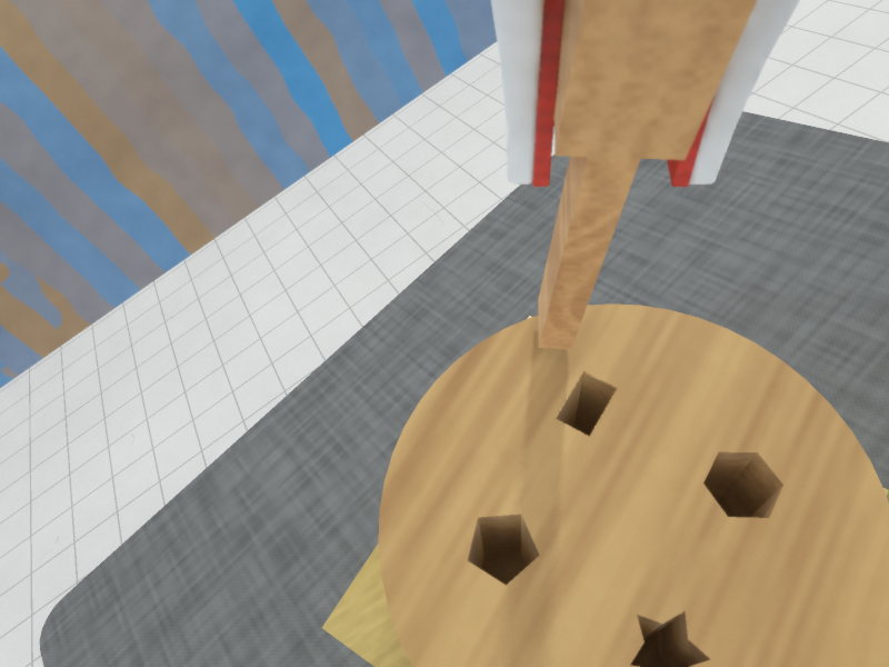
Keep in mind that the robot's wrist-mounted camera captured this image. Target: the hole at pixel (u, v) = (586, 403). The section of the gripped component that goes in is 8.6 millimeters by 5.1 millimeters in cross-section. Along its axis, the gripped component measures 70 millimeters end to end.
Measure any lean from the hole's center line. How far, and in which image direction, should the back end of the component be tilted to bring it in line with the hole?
5° to the left
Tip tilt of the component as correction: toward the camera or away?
As correction, the tip should be tilted 4° toward the camera.
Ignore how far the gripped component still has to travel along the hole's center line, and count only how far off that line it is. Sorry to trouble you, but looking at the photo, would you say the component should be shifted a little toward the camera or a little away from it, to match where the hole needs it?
toward
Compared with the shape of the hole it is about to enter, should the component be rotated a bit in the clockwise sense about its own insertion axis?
Yes
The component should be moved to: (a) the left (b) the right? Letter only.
b
